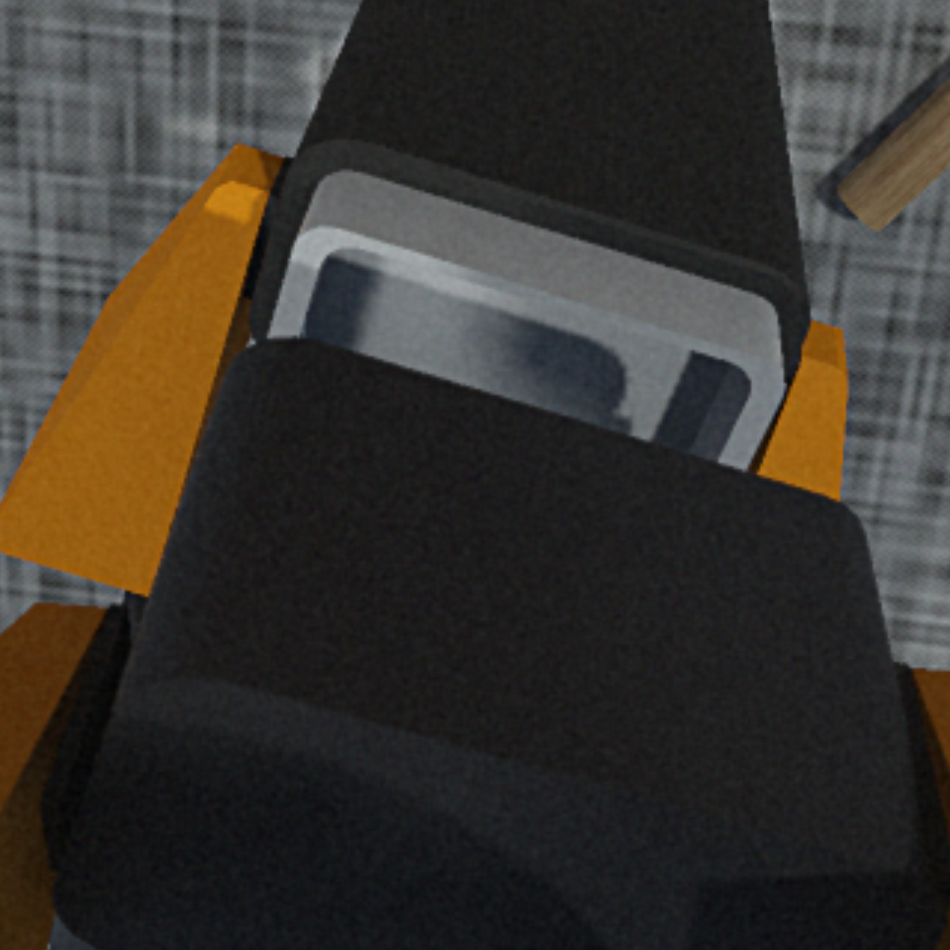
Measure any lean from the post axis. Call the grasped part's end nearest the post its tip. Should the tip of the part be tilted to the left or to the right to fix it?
The tip should be tilted to the right.

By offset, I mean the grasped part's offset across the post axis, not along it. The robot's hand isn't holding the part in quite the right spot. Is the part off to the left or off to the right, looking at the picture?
It's off to the right.

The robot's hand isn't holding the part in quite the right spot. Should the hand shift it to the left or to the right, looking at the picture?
It should shift it to the left.

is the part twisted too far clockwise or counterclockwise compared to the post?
clockwise

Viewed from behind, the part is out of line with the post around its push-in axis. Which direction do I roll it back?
Counterclockwise

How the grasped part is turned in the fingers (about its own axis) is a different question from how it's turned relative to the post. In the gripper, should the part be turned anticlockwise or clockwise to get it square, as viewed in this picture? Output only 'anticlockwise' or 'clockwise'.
anticlockwise

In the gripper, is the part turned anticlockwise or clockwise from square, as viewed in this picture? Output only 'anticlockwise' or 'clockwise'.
clockwise

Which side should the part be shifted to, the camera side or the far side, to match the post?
The far side, 5.2 mm.

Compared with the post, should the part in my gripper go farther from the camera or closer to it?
It should go farther from the camera.

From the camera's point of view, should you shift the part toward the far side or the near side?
The far side
